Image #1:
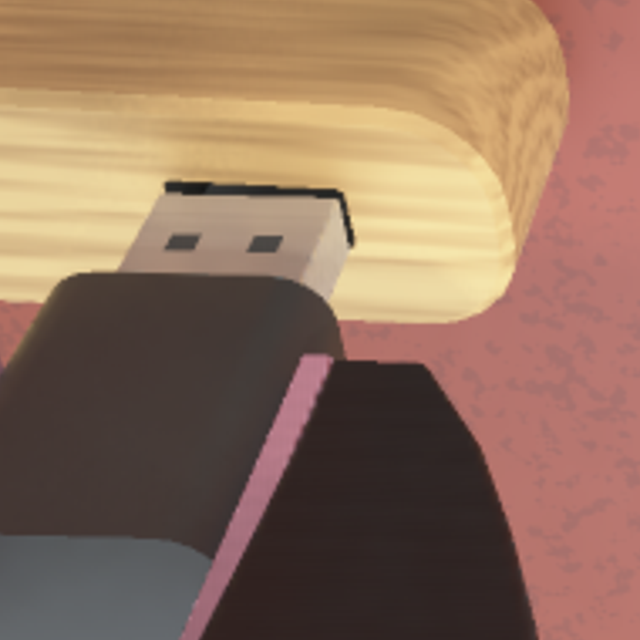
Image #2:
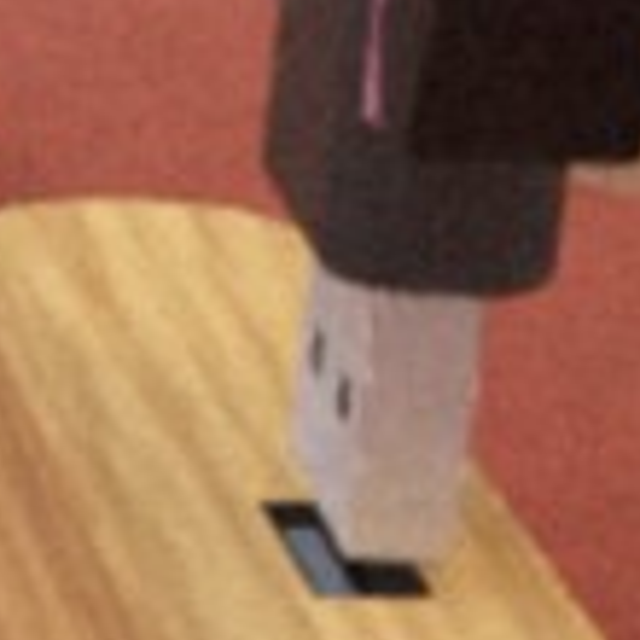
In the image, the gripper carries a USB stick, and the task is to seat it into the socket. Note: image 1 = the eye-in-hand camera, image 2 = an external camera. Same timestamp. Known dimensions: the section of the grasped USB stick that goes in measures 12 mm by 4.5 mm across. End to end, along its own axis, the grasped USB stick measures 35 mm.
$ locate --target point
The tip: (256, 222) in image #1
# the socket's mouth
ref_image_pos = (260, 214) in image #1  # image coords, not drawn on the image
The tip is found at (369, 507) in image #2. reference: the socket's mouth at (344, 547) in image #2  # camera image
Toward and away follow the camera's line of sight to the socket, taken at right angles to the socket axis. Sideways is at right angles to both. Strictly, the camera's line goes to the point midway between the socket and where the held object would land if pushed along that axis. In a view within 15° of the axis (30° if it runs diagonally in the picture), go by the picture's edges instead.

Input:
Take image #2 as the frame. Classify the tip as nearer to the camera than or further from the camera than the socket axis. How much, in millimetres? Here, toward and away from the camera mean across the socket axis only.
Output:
nearer, 0.3 mm
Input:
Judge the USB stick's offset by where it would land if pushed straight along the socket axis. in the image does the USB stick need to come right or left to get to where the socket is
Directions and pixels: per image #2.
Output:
left
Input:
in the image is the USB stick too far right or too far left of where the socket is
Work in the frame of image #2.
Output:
too far right
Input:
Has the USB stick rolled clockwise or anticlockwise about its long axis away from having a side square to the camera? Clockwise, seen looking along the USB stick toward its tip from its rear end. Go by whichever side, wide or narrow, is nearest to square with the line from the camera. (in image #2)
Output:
anticlockwise
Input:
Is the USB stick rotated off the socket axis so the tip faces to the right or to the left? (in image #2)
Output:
left
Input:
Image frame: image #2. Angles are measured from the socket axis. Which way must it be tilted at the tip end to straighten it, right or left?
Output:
right
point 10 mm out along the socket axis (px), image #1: (211, 306)
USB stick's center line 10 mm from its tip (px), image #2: (397, 276)
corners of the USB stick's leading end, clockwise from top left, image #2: (286, 453), (393, 456), (455, 564), (344, 561)
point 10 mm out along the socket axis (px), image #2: (361, 313)
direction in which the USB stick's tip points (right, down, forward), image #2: [-0.16, 0.94, 0.29]
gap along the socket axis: 1.9 mm
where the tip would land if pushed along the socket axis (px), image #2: (366, 551)
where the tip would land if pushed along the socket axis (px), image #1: (265, 205)
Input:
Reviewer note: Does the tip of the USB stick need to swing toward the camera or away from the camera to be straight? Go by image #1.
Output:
The tip needs to swing 3° toward the camera.
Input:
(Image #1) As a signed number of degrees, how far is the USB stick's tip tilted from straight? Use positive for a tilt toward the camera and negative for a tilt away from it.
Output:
-3°
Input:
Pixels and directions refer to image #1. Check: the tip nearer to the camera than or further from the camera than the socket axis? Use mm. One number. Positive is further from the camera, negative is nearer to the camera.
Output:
-0.9
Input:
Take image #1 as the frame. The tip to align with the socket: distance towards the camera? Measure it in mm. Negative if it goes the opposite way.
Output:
-0.9
